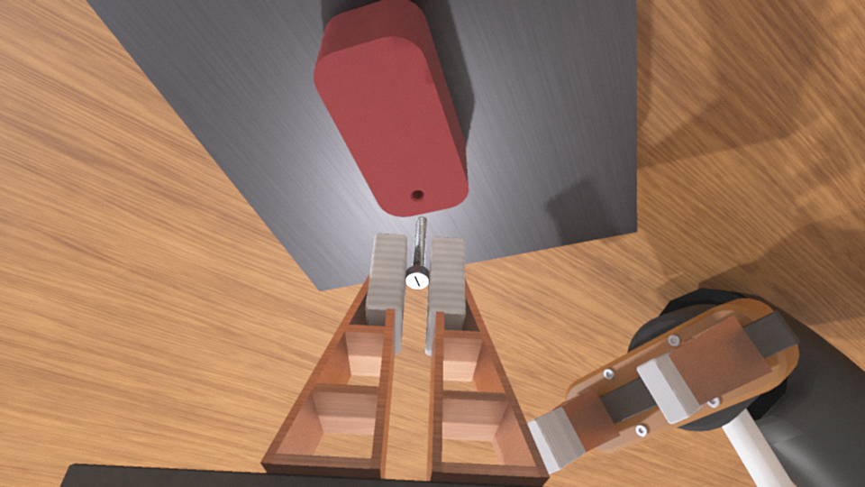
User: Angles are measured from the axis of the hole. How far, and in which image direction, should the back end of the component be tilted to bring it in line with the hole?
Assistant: 2.4° to the right
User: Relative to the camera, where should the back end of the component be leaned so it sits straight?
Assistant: Away from the camera
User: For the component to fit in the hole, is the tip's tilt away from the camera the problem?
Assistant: Yes
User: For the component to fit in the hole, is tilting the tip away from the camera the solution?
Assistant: No
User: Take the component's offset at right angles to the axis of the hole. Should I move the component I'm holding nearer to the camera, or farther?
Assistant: I should move it farther.
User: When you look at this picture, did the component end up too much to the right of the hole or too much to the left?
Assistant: right
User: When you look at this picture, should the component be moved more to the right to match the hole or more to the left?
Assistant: left
